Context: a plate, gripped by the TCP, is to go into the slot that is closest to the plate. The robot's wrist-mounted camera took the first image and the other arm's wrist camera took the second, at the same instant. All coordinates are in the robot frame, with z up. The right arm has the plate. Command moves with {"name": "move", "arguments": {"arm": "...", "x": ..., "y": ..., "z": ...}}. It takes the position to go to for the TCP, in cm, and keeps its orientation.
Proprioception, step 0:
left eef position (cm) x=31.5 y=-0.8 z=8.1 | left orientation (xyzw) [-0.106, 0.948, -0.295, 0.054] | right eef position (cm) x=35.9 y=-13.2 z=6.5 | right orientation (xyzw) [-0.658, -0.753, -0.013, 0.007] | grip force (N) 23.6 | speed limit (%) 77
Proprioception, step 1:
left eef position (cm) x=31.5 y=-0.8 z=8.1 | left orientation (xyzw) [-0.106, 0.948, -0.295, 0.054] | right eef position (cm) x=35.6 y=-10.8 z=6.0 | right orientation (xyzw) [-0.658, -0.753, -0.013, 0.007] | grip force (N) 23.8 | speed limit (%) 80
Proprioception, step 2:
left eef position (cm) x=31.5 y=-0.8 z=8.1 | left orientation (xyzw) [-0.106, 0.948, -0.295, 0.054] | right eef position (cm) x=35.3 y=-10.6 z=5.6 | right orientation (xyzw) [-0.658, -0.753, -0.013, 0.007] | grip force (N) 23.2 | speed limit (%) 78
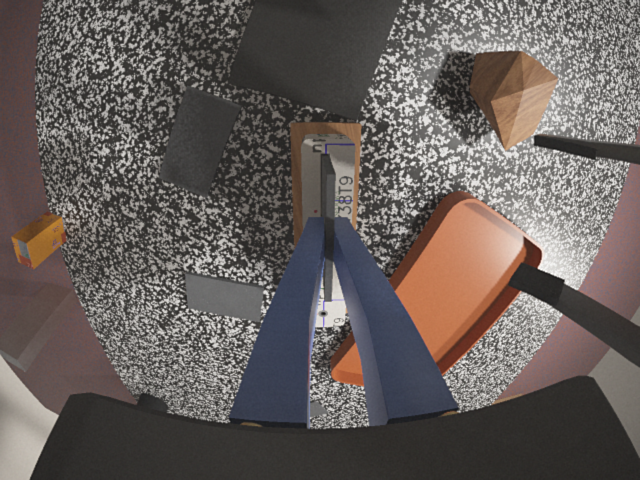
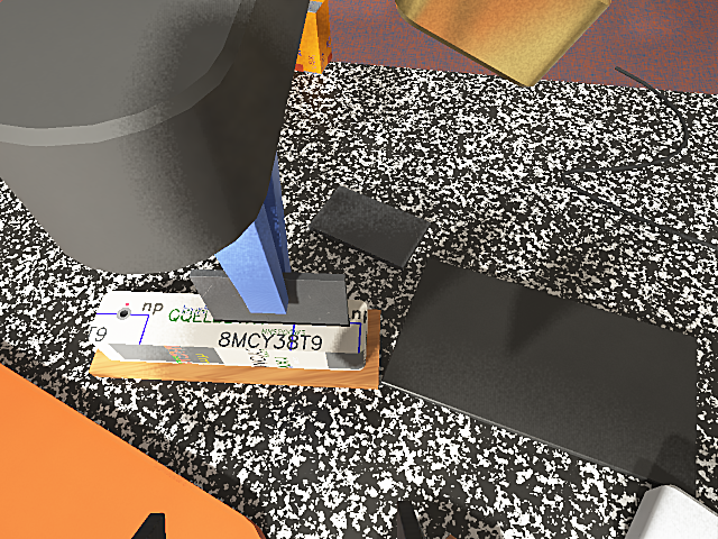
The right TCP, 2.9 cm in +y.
{"name": "move", "arguments": {"arm": "right", "x": 35.3, "y": -7.7, "z": 5.6}}
